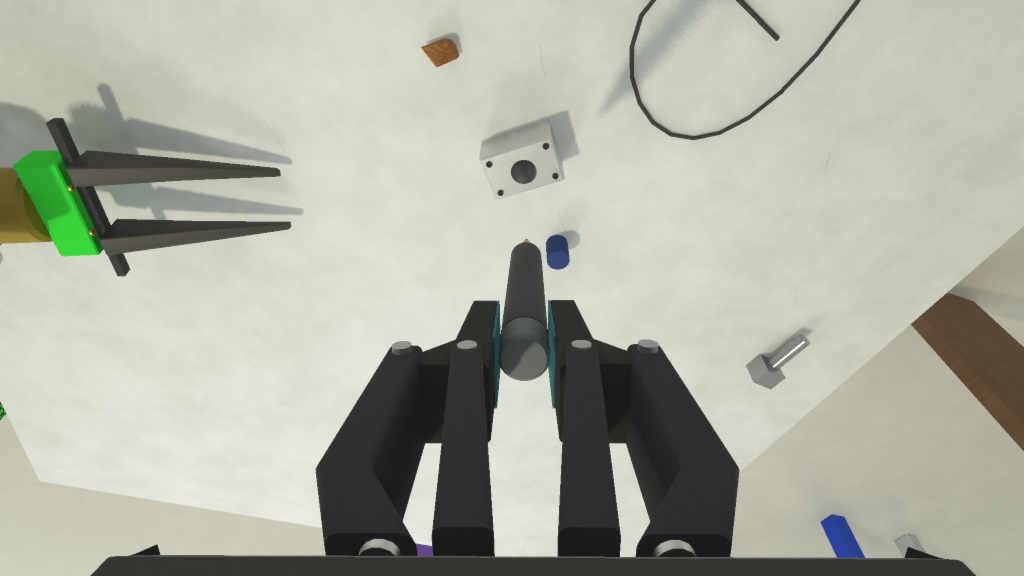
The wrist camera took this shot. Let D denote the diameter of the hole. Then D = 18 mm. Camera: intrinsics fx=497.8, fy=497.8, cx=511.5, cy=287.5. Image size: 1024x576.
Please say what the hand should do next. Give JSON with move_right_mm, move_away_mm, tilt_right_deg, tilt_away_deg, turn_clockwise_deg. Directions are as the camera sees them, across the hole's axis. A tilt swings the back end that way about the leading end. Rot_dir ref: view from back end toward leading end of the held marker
{"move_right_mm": -1.4, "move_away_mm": 1.5, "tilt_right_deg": 1, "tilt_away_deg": 20, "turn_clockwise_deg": 0}
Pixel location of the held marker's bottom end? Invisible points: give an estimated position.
(526, 240)
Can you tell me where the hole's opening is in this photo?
(523, 172)
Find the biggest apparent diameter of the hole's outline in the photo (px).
26 px
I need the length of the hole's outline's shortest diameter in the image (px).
24 px
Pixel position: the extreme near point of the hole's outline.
(523, 159)
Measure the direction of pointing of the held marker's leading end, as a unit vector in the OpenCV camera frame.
[0.03, -0.33, 0.94]
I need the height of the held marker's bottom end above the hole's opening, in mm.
87.4 mm
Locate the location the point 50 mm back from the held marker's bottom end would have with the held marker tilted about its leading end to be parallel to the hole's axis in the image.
(527, 298)
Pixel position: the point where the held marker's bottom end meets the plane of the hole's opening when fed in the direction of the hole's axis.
(525, 170)
